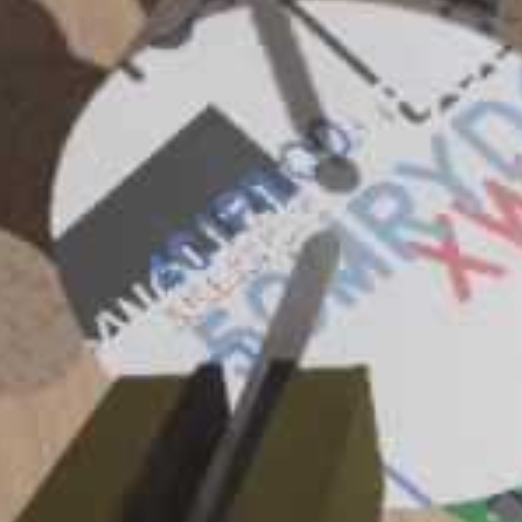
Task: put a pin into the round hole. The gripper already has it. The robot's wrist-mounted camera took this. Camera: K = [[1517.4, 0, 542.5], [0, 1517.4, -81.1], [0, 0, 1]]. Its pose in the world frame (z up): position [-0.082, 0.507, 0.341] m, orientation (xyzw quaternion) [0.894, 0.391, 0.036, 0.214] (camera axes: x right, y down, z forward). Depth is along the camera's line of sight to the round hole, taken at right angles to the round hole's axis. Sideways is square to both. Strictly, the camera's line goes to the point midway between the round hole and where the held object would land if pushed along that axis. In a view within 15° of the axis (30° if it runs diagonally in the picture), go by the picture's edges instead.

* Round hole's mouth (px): (337, 175)
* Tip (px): (325, 239)
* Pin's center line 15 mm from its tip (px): (294, 318)
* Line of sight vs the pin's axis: 31.7°
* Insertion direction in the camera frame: [0.10, -0.41, 0.91]

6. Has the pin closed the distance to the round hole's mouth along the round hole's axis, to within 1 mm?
No
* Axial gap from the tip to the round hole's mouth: 7.7 mm
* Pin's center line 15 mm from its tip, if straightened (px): (289, 333)
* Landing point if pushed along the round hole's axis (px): (342, 197)

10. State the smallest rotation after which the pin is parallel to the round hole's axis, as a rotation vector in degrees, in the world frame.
[6, 3, 0]

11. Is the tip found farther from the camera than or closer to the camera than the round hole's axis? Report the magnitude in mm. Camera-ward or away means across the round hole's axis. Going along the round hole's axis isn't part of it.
2.5 mm farther

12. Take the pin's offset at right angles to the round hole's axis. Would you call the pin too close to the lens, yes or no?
No

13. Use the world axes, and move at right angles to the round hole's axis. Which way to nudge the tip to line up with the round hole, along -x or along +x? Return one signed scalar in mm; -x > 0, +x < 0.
2.3

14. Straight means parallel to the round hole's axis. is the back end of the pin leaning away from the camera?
no

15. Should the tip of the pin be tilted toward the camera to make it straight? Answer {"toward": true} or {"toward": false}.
{"toward": true}

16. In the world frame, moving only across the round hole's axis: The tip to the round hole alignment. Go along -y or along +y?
+y

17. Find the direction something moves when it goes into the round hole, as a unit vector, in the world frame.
[0.00, 0.00, -1.00]
